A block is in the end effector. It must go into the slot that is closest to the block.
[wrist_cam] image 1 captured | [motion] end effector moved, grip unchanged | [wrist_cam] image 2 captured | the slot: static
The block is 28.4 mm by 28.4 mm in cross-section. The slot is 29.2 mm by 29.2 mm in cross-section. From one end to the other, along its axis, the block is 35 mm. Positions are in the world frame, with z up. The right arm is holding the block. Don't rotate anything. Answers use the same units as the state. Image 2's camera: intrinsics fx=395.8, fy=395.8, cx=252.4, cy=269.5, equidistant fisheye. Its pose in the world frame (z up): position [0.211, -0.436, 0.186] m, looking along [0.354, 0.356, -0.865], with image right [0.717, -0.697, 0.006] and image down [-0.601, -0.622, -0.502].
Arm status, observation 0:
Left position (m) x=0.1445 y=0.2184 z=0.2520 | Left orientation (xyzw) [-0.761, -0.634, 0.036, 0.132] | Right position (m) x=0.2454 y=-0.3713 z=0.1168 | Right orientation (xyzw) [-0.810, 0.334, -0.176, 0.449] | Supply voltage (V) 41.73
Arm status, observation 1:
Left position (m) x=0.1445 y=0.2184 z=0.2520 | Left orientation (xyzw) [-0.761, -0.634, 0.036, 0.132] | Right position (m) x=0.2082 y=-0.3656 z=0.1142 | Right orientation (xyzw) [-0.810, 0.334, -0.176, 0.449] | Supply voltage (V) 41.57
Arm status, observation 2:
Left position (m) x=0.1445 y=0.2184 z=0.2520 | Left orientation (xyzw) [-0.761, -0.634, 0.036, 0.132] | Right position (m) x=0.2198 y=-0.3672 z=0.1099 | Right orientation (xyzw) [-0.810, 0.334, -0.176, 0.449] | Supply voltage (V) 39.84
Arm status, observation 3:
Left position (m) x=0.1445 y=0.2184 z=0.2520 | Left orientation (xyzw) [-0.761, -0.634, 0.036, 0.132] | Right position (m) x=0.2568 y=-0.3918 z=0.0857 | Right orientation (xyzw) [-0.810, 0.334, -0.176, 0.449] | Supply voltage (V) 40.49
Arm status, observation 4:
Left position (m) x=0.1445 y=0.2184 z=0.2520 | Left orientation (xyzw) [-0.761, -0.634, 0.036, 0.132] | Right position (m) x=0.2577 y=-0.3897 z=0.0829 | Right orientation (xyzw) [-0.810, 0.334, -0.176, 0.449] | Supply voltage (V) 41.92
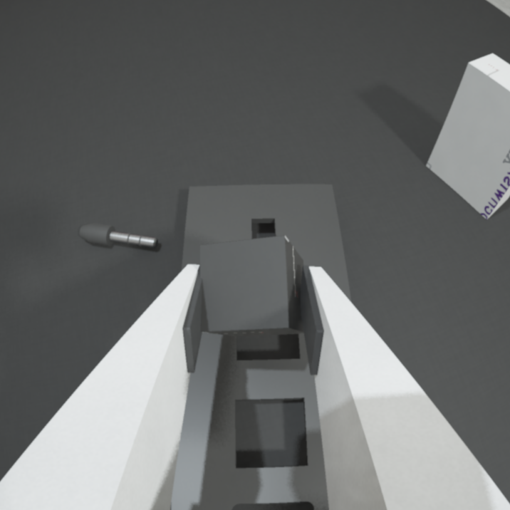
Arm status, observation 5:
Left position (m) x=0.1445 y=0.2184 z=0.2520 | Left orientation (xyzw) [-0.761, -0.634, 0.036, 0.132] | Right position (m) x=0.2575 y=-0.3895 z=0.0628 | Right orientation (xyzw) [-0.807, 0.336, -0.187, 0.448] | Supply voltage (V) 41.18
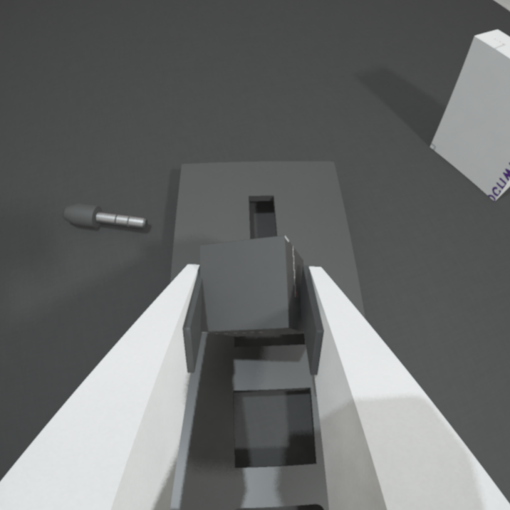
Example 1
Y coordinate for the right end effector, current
-0.3895 m

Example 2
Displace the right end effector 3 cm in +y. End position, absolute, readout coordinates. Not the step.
x=0.2575 y=-0.3595 z=0.0628
